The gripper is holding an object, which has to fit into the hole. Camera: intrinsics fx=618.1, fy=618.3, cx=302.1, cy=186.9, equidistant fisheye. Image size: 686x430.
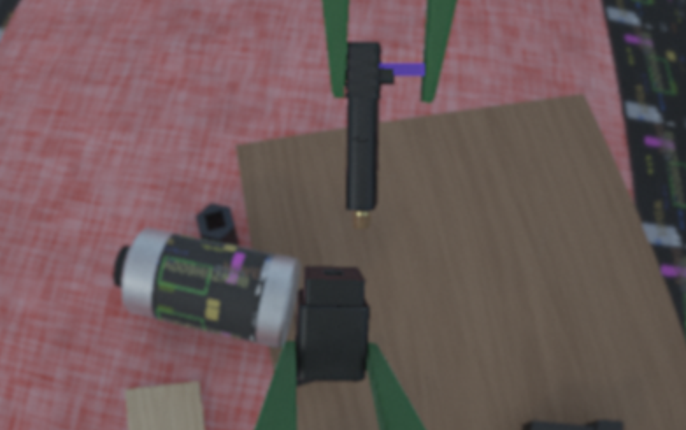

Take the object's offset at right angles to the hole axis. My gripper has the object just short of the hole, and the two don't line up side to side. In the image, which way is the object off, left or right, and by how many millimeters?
Right, 6.1 mm
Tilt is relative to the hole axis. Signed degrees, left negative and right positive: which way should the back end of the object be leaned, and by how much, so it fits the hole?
+2°
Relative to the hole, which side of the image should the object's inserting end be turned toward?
Left
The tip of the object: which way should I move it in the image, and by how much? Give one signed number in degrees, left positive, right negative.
2°
